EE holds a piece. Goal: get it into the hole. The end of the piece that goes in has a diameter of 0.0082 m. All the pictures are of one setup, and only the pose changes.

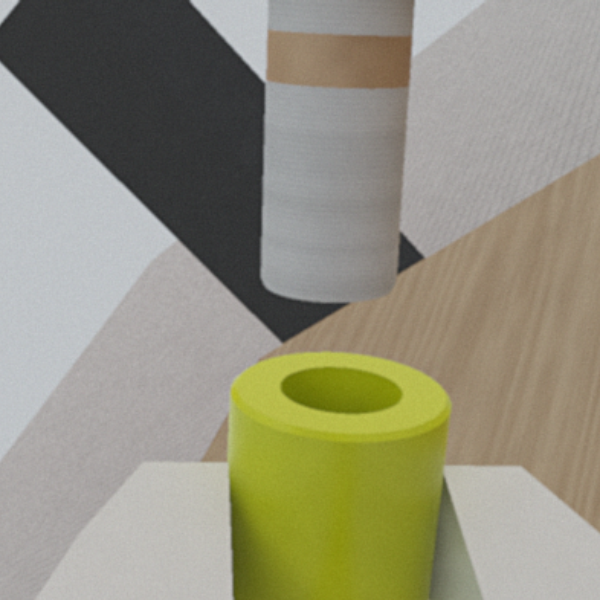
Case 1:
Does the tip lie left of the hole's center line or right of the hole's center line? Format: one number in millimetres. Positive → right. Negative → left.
-1.3
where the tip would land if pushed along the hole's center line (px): (319, 416)

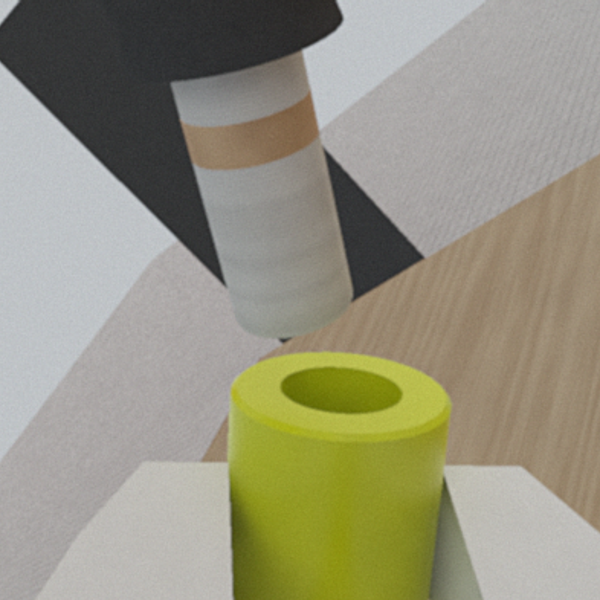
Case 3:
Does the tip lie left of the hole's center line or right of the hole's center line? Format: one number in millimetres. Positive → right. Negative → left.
-3.5
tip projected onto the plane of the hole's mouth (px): (291, 373)

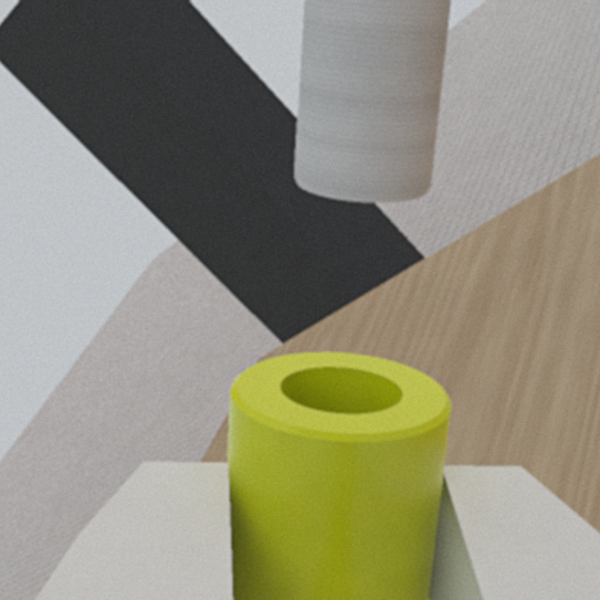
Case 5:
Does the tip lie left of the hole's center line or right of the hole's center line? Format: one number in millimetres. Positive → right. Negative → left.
0.3
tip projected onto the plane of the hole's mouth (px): (344, 411)
